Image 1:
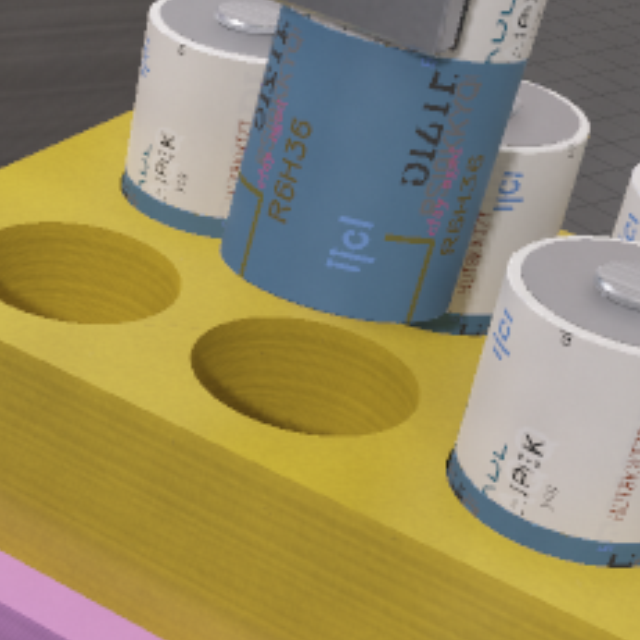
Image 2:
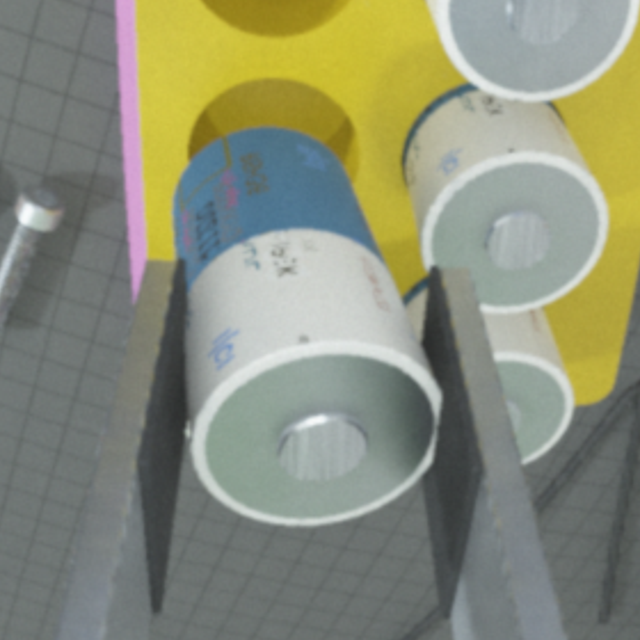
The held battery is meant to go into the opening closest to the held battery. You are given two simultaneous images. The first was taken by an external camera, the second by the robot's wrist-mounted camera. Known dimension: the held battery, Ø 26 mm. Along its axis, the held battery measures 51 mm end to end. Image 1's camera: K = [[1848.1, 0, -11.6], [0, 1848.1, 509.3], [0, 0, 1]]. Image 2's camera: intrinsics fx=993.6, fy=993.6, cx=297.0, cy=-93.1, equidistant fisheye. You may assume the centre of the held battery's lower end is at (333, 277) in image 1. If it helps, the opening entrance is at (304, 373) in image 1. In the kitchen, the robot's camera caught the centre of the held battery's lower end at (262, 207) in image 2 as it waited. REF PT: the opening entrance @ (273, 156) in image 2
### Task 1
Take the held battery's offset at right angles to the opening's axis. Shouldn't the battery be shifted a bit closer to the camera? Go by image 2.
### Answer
Yes

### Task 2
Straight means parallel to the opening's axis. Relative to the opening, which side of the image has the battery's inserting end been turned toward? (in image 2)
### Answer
Left

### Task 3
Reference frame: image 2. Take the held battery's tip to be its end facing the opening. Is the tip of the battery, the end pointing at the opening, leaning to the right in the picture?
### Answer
No

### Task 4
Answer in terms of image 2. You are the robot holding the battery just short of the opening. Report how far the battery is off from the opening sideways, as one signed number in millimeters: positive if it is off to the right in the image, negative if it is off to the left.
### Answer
-1 mm

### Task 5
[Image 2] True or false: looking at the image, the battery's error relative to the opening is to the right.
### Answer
False
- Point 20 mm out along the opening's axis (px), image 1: (340, 217)
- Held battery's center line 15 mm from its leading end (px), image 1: (370, 148)
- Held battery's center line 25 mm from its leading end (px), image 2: (286, 306)
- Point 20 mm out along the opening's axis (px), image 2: (270, 223)
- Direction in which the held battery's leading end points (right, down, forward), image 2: [-0.15, -0.21, 0.97]
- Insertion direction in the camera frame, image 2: [0.00, -0.22, 0.97]
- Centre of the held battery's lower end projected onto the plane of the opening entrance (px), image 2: (265, 163)
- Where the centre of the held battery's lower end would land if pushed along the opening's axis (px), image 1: (308, 381)

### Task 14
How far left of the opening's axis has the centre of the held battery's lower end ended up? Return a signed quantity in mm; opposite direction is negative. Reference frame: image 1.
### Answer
-1
